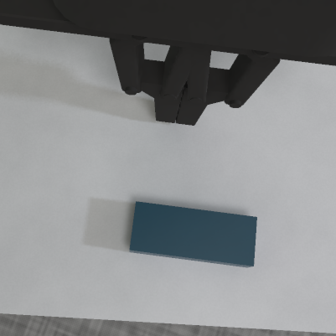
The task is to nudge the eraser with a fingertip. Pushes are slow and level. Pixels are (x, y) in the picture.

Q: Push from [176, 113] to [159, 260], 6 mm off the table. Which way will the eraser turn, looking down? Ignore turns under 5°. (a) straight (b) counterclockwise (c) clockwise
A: b
